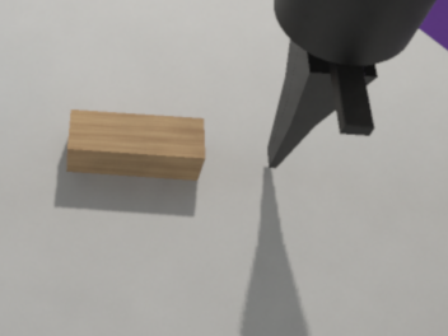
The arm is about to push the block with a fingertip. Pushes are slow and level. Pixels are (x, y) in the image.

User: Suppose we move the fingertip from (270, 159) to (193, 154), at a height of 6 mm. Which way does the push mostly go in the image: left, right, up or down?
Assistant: left

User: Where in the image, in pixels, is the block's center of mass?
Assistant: (134, 145)

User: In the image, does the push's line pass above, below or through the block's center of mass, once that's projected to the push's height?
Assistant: Through it

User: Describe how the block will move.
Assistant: It slides along with almost no turn.
